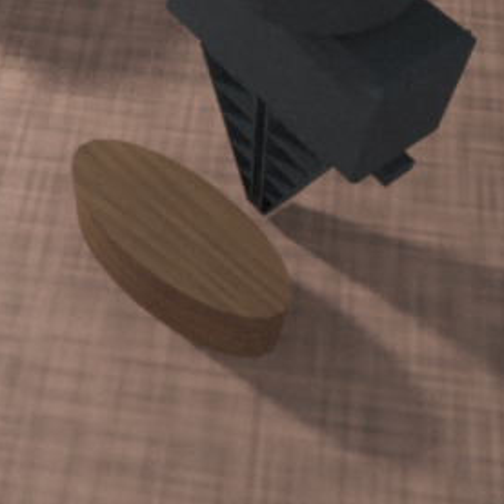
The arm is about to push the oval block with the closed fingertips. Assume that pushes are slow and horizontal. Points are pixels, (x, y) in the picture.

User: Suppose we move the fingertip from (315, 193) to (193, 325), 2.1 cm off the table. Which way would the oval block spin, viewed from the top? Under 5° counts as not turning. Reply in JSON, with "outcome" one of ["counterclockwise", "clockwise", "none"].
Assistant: {"outcome": "clockwise"}
